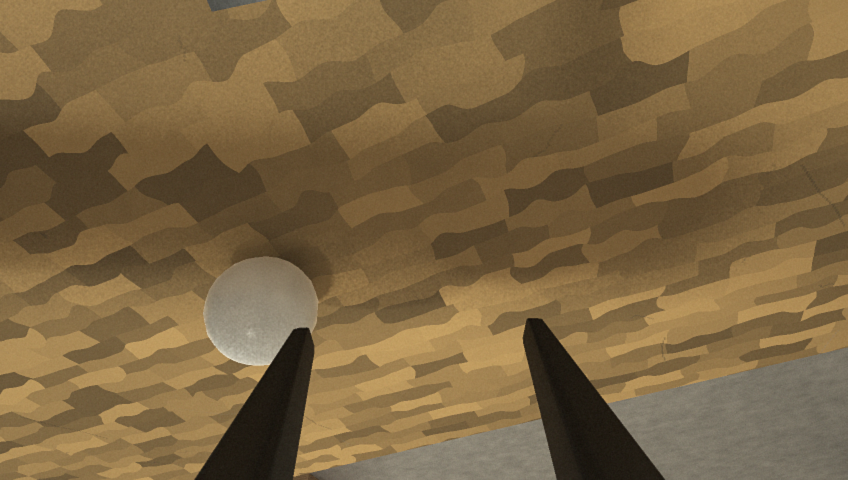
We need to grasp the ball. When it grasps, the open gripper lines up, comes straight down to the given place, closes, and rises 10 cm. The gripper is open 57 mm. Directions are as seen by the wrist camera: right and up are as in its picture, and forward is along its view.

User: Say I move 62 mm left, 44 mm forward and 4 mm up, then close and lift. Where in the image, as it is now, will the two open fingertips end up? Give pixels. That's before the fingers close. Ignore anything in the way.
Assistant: (178, 300) and (332, 294)

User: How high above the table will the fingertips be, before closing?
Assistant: 19 mm

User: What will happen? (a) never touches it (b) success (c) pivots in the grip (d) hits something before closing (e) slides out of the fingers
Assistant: b
